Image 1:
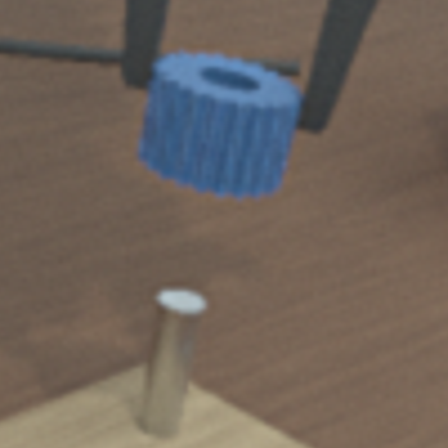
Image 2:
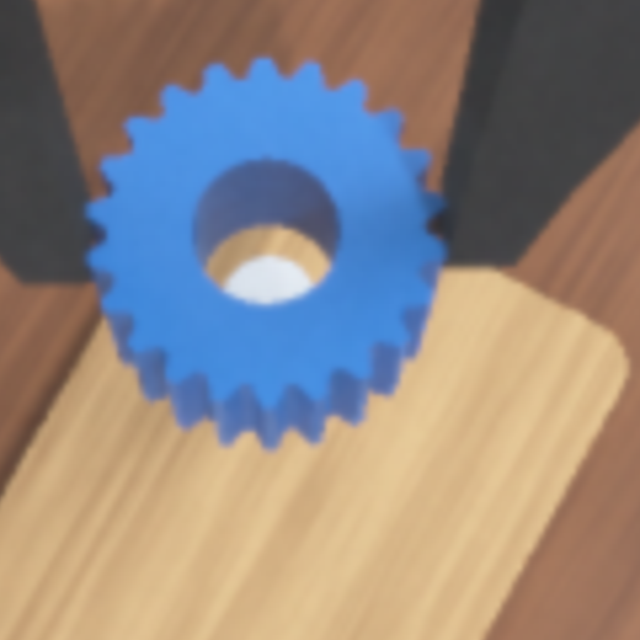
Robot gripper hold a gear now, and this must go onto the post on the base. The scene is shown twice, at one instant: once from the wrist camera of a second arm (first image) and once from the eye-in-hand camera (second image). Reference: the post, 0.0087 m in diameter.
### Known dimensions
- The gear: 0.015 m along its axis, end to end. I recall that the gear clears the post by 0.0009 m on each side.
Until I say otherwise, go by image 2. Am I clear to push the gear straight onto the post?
Not yet. Move the gear 0.9 mm left and 6.6 mm up in the image. Then push it straight on.
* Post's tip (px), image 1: (182, 300)
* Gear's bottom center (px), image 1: (209, 168)
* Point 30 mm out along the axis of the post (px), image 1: (212, 141)
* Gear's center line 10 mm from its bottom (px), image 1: (222, 109)
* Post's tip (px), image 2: (268, 302)
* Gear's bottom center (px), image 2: (267, 291)
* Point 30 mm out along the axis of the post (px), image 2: (254, 200)
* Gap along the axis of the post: 27.7 mm
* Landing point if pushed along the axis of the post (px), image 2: (279, 372)
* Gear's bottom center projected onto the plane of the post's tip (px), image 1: (181, 316)
